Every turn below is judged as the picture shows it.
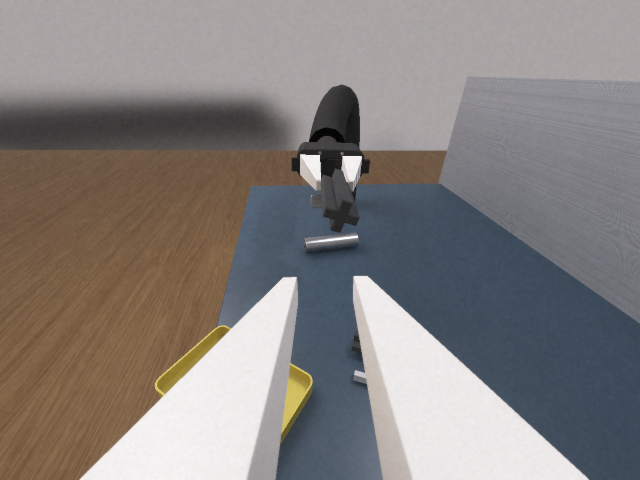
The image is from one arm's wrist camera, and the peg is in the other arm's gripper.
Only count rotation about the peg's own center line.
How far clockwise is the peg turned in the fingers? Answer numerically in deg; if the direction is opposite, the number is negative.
16
